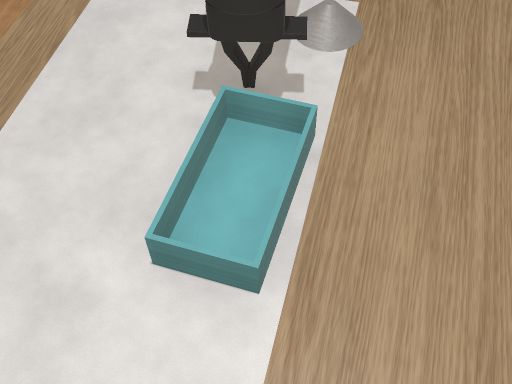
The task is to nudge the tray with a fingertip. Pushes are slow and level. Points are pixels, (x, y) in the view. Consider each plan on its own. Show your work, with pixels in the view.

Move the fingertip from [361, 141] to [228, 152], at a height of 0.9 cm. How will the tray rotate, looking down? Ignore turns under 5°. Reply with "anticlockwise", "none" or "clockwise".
Center of mass: [239, 185]
Looking along the push, its line passes 3.7 cm right of the center of mass.
Pushing on the right turns it counterclockwise.
Answer: anticlockwise

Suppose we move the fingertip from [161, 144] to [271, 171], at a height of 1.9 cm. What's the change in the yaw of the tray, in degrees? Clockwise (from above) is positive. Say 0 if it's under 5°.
Center of mass: [239, 185]
Looking along the push, its line passes 1.5 cm left of the center of mass.
Pushing on the left turns it clockwise.
Answer: 31

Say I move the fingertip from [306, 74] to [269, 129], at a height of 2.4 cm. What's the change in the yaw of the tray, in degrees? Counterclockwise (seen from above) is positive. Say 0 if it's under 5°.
Center of mass: [239, 185]
The line of the push goes through the center of mass.
That leaves almost no lever to turn it.
Answer: 0

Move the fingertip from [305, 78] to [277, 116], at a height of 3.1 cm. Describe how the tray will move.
Center of mass: [239, 185]
Looking along the push, its line passes 0.1 cm right of the center of mass.
That leaves almost no lever to turn it.
Answer: It slides along with almost no turn.

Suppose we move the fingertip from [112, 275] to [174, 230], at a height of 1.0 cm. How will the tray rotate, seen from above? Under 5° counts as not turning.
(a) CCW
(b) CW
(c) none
Center of mass: [239, 185]
Looking along the push, its line passes 0.2 cm left of the center of mass.
The fingertip meets that side 60° from head-on, so it slides along it, and the force ends up right of the center of mass.
That turns it counterclockwise.
Answer: a

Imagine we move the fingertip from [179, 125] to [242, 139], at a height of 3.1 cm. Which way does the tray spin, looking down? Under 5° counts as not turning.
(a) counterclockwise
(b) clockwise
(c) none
Center of mass: [239, 185]
Looking along the push, its line passes 2.9 cm left of the center of mass.
Pushing on the left turns it clockwise.
Answer: b

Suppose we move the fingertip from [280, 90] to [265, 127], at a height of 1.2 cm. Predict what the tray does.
Center of mass: [239, 185]
Looking along the push, its line passes 0.1 cm left of the center of mass.
That leaves almost no lever to turn it.
Answer: It slides along with almost no turn.

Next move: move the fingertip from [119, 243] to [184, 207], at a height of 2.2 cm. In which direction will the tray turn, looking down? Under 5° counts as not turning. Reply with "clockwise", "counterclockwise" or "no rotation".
Center of mass: [239, 185]
The line of the push goes through the center of mass.
The fingertip meets that side 53° from head-on, so it slides along it, and the force ends up right of the center of mass.
That turns it counterclockwise.
Answer: counterclockwise
